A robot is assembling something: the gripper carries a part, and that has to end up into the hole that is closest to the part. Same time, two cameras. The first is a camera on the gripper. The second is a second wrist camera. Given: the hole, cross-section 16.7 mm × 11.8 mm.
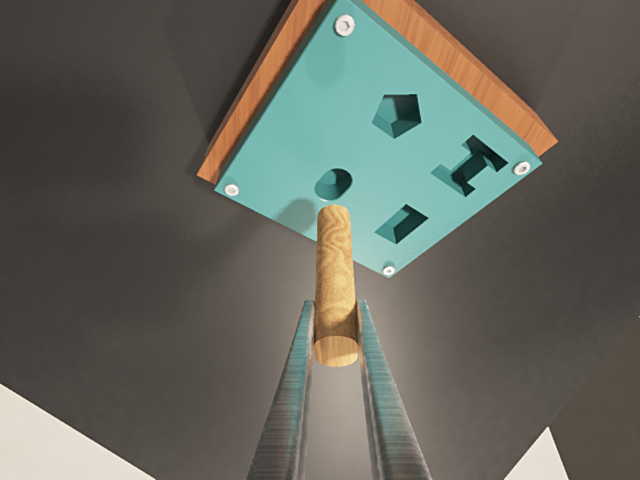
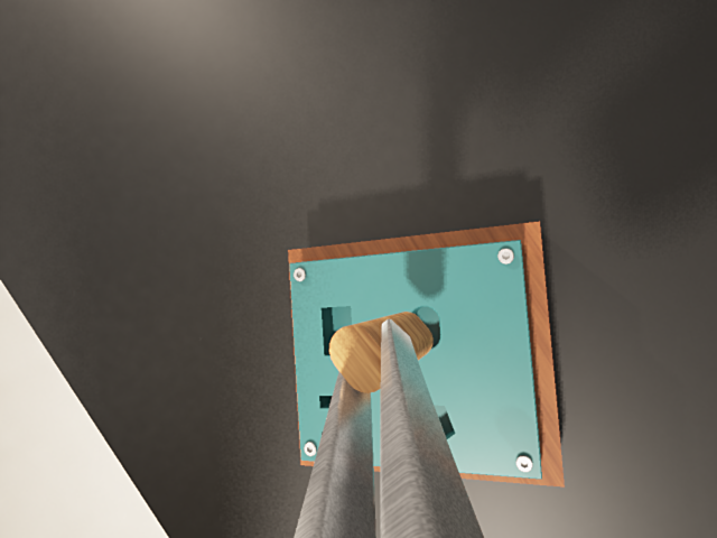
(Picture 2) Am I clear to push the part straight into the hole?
Not yet. Turn the part 37 degrees clockwise, as seen from its back end. Then guide it straight in.
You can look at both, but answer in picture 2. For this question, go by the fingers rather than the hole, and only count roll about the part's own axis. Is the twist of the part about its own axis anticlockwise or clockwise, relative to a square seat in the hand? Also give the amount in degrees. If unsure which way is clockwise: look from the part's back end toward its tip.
0 degrees
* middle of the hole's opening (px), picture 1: x=333, y=185
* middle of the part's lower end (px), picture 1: x=333, y=222
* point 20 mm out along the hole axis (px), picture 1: x=333, y=219
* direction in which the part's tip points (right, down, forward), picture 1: [0.01, -0.71, 0.70]
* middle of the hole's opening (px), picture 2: x=424, y=328
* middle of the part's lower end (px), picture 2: x=411, y=334
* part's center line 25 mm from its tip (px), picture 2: x=390, y=344
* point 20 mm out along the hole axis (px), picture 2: x=412, y=333
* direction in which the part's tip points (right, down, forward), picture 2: [0.35, 0.03, 0.94]
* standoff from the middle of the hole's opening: 21 mm
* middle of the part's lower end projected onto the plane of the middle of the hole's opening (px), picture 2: x=424, y=328
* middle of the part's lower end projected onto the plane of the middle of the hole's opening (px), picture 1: x=333, y=185
